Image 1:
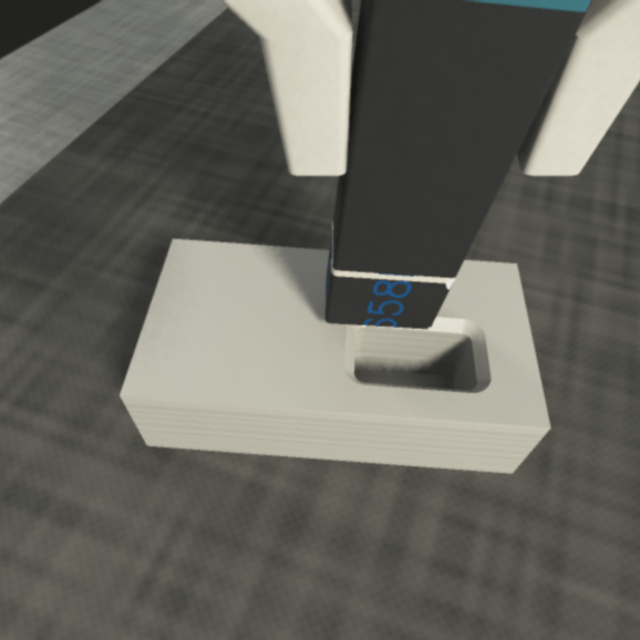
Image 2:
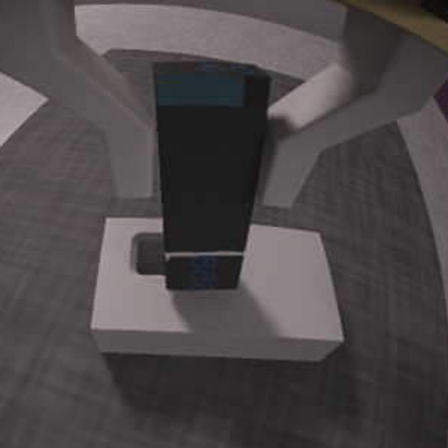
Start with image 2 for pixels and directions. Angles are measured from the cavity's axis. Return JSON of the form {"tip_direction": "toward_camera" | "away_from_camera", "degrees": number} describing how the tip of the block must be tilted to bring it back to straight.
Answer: {"tip_direction": "away_from_camera", "degrees": 7.9}
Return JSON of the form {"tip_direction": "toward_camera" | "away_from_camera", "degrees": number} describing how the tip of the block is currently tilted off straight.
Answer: {"tip_direction": "toward_camera", "degrees": 7.9}
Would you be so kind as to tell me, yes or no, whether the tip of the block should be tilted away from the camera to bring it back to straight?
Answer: Yes
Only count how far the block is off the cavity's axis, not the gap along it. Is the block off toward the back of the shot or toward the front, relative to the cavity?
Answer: Toward the front
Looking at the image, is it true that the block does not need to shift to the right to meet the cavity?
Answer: Yes
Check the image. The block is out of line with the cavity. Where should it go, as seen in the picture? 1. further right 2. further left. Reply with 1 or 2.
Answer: 2
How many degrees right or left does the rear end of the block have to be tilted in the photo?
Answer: 3.7° right.
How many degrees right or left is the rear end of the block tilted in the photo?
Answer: 3.7° left.
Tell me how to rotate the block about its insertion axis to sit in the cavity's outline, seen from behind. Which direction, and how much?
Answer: Clockwise, 3.0 degrees
